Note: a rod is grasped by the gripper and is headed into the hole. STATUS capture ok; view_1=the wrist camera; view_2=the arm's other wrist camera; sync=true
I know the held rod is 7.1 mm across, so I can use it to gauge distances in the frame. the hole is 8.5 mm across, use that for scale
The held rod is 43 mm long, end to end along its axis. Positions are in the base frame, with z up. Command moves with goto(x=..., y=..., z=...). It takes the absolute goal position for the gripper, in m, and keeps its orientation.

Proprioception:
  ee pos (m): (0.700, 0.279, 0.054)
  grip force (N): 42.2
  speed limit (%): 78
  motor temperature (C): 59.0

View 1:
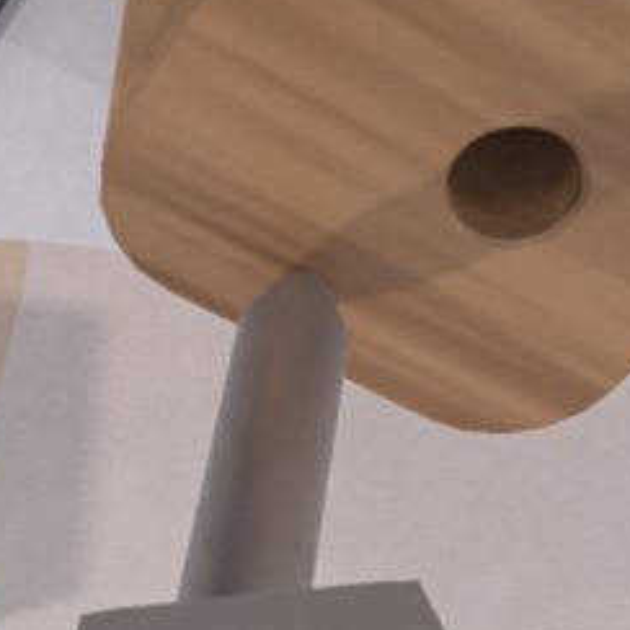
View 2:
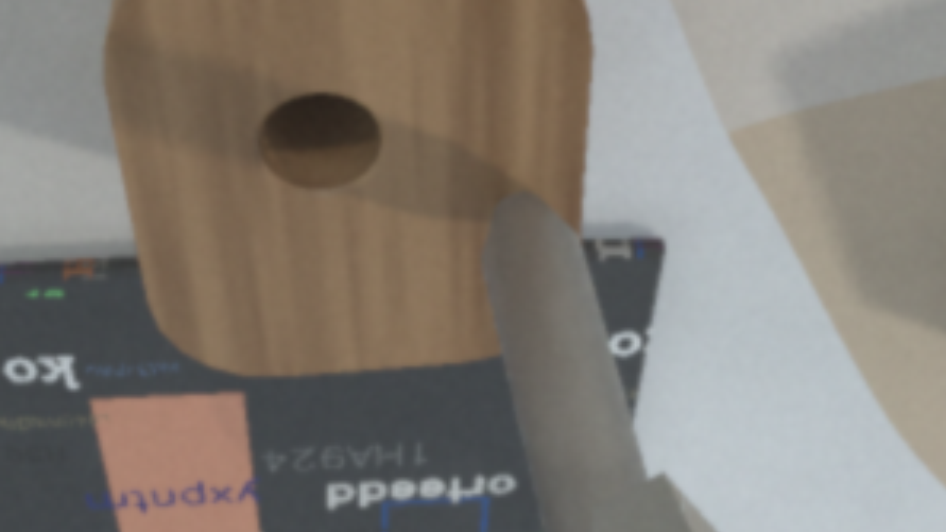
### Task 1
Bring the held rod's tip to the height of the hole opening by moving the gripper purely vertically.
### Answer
goto(x=0.700, y=0.279, z=0.054)
